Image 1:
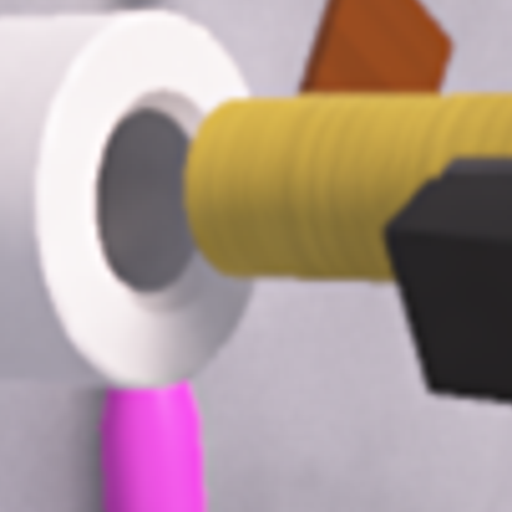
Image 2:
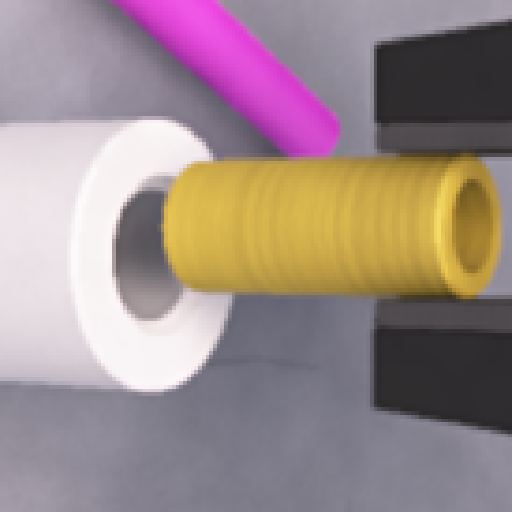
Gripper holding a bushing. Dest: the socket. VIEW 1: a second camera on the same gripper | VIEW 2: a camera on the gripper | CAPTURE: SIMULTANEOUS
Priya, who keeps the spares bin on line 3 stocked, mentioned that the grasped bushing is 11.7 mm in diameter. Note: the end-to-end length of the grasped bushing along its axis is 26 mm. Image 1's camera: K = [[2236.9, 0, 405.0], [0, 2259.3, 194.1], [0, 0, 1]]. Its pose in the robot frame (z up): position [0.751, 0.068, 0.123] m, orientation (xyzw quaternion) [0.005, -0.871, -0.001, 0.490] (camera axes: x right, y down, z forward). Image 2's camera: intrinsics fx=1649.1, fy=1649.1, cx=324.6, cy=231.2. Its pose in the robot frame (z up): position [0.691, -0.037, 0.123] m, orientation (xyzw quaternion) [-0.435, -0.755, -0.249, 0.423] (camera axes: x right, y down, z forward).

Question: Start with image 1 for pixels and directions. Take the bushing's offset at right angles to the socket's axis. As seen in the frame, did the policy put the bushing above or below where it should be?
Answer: Above
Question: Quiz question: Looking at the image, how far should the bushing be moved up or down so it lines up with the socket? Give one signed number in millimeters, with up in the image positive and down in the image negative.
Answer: -1 mm
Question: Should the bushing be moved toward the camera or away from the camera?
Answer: toward the camera
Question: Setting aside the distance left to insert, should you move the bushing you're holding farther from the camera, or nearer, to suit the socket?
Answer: Nearer
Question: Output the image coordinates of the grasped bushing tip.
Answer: (238, 187)
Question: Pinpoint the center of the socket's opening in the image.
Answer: (165, 201)
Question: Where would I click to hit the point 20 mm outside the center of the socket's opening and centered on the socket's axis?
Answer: (428, 204)
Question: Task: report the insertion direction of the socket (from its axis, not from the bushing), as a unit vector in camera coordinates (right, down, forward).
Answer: [-0.85, -0.01, 0.52]
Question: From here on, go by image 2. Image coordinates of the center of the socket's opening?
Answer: (162, 255)
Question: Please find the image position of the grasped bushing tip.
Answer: (202, 226)
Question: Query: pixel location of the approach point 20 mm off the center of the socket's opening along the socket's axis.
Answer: (355, 258)
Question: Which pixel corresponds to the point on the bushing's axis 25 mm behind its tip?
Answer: (456, 226)
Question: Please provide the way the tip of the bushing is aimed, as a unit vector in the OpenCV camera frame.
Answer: [-0.86, 0.00, 0.51]
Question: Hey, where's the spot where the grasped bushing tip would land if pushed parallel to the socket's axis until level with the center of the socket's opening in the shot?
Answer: (165, 226)
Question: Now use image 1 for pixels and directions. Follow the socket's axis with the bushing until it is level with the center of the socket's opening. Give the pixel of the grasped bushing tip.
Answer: (188, 187)
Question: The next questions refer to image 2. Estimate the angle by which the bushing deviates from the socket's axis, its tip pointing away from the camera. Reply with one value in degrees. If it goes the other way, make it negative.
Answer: 0
